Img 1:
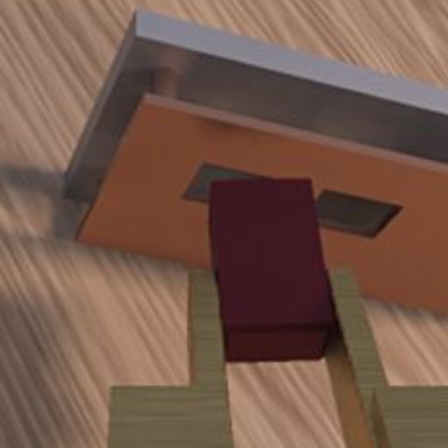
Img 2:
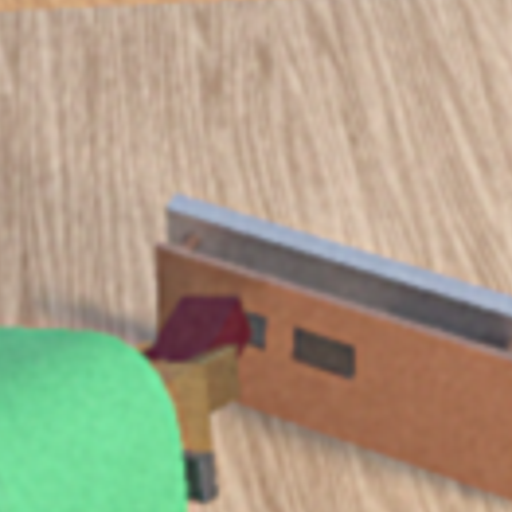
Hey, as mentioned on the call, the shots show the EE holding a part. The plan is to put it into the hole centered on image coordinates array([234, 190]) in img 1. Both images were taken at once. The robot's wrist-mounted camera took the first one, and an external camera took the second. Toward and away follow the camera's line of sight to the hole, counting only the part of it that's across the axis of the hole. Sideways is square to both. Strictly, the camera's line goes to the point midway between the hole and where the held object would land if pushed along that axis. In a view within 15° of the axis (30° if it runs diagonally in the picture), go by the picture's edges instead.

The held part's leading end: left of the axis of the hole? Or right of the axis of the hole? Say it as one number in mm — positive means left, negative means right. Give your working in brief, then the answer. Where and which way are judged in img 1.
Tip at (257, 196), hole at (234, 190)
Gap along the axis ≈ 9.9 mm
Pushed straight in, it lands at (254, 152)
Its miss has a component of 22.6 px right
Scale that way ≈ 5.44 px/mm
Offset = 22.6 / 5.44 = 4.2 mm
=> -4.2
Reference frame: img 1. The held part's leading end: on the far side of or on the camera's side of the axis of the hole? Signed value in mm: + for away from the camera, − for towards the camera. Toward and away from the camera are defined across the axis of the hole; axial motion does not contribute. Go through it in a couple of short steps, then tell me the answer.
Img 1: tip at (257, 196), hole at (234, 190)
Img 2: tip at (218, 312), hole at (236, 324)
Let g be the gap along the axis, d the offset away from img 1's camera, and s the offset to the right in img 1
s ≈ 4.2 mm
In img 1 it looks 1.3 mm out along the axis: 0.8 g + 0.6 d - 0.01 s = 1.3
In img 2 it looks -5.4 mm across the axis (right is positive): 0.75 d + 0.66 s = -5.4
Solving: g = 9.8 mm, d = -10.9 mm
=> -10.9
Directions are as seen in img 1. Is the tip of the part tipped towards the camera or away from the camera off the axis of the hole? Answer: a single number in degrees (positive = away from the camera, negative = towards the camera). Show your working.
If it were straight, the part would be seen about 53° from end-on
It's seen about 53° from end-on
Its rear end leans 53 - 53 = 0°
=> 0
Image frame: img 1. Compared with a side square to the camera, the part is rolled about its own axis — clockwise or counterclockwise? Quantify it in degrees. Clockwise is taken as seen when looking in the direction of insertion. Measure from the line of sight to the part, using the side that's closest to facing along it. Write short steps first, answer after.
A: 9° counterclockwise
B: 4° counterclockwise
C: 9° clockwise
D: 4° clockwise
Across its tip, its midline runs from (214, 197) to (300, 195)
Square to the camera, that would run from (214, 201) to (301, 190)
So it's rolled about 9° clockwise
=> C
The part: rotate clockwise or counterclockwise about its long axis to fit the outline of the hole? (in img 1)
Clockwise
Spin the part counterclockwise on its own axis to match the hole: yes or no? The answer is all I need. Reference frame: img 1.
No
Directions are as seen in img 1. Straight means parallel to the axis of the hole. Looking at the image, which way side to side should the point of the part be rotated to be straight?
Right
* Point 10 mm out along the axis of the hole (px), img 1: (236, 233)
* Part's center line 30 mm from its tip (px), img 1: (275, 346)
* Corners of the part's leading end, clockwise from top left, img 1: (215, 180), (304, 177), (297, 211), (213, 213)
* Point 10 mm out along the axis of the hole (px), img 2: (221, 348)
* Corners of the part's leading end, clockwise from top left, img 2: (187, 296), (239, 296), (249, 328), (198, 327)
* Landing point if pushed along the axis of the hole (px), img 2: (233, 288)
